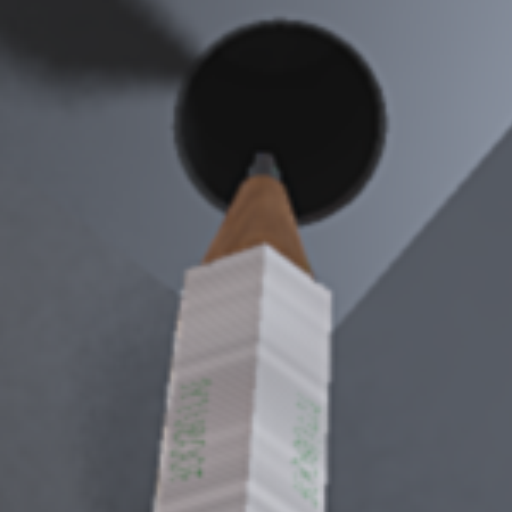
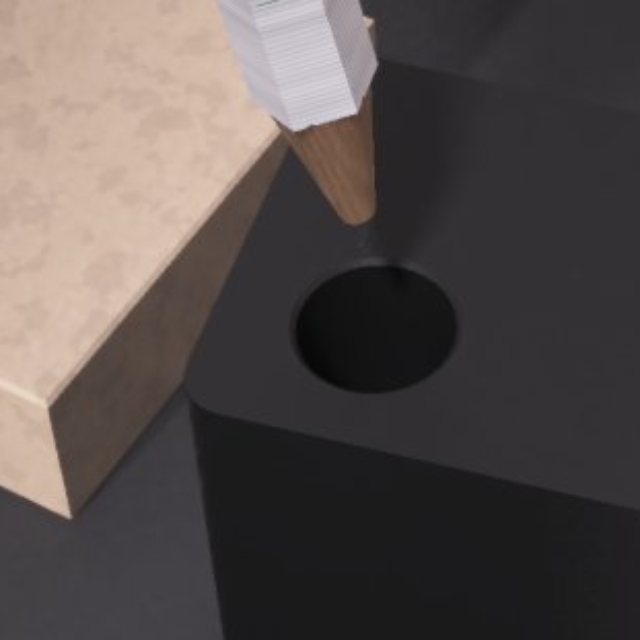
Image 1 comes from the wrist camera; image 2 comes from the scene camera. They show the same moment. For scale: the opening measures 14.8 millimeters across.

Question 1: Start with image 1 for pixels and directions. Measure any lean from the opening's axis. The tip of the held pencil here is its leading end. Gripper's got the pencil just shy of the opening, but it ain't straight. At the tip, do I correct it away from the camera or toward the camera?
Away

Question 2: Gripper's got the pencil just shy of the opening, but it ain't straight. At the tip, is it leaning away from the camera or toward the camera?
Toward

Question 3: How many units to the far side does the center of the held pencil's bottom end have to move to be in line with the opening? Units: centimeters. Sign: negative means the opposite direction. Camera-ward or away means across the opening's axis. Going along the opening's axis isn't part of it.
0.0

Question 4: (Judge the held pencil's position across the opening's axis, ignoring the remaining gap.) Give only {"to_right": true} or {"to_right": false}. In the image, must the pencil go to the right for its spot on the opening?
{"to_right": true}

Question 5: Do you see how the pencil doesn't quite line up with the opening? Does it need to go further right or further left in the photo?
It needs to go further right.

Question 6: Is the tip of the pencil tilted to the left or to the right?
The tip is tilted to the right.

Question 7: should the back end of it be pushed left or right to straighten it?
right
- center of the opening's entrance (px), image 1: (280, 125)
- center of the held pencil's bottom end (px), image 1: (265, 159)
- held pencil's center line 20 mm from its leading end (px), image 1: (254, 296)
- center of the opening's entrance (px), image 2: (376, 323)
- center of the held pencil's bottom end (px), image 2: (370, 249)
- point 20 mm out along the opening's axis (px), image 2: (367, 182)
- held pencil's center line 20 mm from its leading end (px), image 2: (322, 105)
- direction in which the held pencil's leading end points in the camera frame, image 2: [0.11, 0.68, 0.73]
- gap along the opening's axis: 0.9 cm
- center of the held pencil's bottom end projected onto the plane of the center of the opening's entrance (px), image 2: (374, 313)
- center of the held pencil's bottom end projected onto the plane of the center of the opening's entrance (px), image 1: (263, 121)
